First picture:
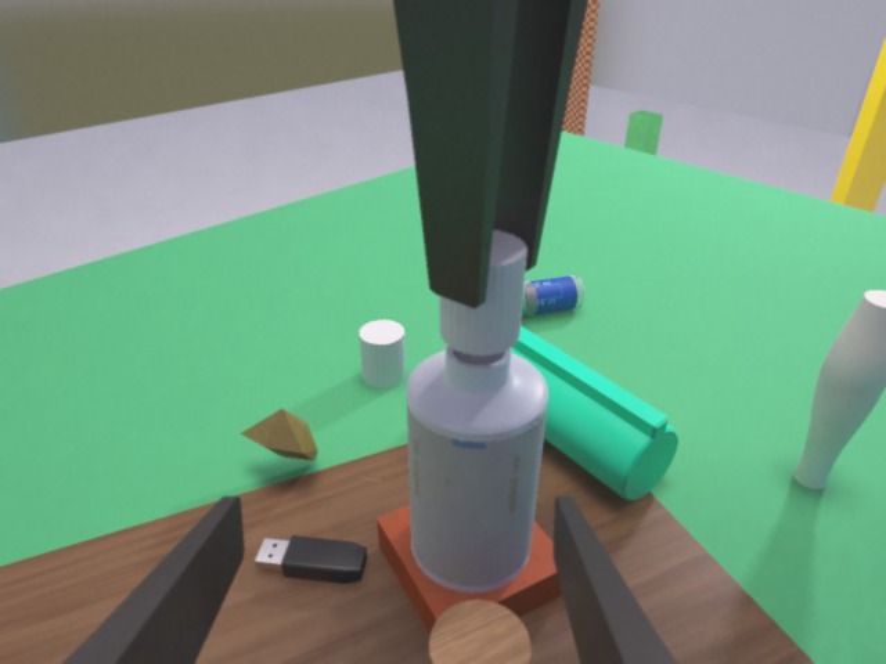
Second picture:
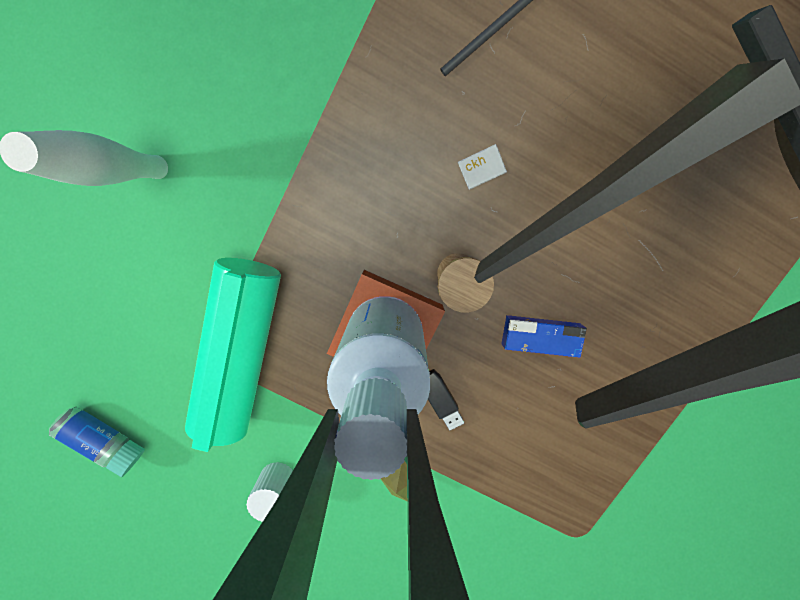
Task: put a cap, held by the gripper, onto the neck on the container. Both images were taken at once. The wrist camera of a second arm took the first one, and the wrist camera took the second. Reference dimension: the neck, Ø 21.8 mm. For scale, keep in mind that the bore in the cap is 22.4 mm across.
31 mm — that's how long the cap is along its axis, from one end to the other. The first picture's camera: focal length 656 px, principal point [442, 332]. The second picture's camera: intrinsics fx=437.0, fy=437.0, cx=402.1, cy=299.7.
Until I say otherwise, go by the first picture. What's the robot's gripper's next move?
It's lined up and straight, so push it straight on.
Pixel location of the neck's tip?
[478, 349]
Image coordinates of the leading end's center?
[479, 332]
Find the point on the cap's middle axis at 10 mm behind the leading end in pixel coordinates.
[480, 306]
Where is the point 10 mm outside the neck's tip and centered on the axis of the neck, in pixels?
[479, 323]
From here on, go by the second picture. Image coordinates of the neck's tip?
[376, 399]
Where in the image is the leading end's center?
[375, 406]
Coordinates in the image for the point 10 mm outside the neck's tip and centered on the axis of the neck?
[375, 410]
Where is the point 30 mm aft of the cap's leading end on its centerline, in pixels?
[370, 446]
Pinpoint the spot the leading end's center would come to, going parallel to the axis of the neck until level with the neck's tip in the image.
[376, 399]
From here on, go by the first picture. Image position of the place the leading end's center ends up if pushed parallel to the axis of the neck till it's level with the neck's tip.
[479, 349]
